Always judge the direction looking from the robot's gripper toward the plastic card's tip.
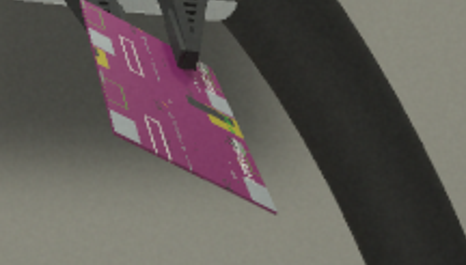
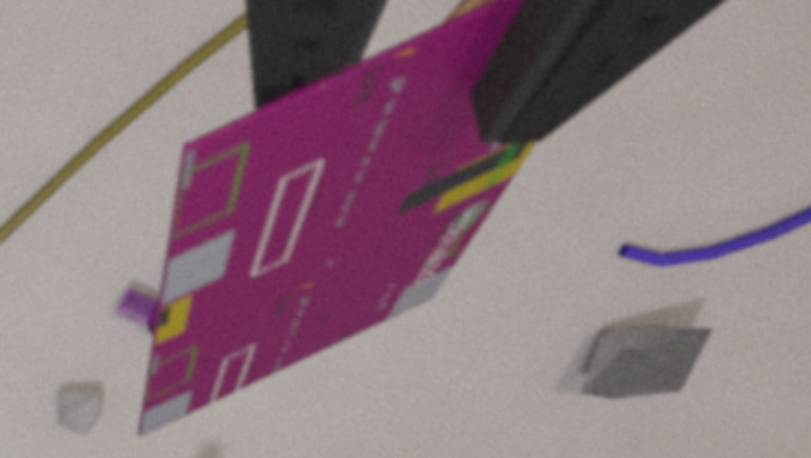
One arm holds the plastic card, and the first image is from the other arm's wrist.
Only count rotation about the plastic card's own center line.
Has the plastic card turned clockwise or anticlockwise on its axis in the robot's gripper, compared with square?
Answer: Anticlockwise
